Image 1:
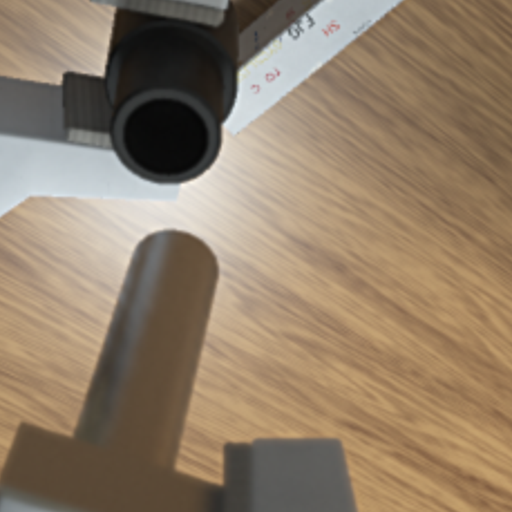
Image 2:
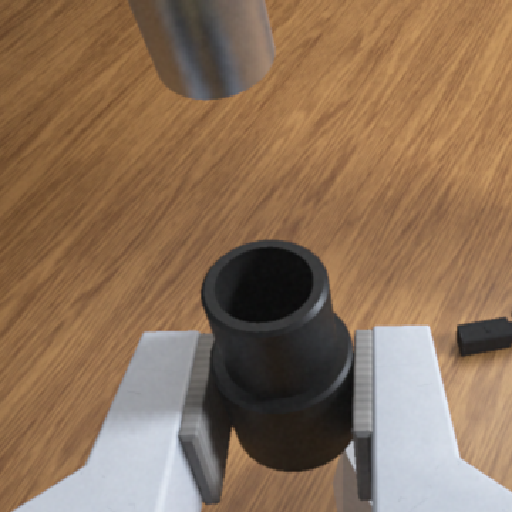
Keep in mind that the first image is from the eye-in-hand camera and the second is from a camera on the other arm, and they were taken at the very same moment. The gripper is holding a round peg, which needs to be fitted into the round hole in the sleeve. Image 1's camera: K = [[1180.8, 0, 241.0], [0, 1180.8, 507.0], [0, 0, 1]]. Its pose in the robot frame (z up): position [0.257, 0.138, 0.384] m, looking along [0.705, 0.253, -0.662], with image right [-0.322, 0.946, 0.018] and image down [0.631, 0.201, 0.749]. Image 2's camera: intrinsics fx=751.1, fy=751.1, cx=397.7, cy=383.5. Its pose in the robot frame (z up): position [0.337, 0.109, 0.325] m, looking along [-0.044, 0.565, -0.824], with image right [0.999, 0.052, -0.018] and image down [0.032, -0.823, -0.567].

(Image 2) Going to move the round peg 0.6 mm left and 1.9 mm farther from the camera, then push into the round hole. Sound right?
Not yet. That move goes the wrong way. Tilt the round peg's tail end 3° right and 6° farther from the camera, pivoting on its tip. Move the round peg 0.6 mm left and 1.9 mm closer to the camera. Then push it straight in.
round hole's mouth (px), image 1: [165, 138]
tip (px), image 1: [175, 268]
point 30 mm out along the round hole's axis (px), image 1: [148, 323]
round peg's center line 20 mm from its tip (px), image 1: [136, 407]
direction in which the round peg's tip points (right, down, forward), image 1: [0.11, -0.70, 0.71]
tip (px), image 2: [215, 56]
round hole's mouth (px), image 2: [264, 283]
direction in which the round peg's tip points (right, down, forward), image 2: [0.05, 0.44, 0.90]
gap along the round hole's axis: 21.4 mm
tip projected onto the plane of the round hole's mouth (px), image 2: [266, 267]
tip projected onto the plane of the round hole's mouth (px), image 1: [184, 143]
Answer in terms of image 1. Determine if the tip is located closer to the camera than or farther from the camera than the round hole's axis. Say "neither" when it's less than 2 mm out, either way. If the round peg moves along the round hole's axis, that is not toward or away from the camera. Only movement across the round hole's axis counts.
neither
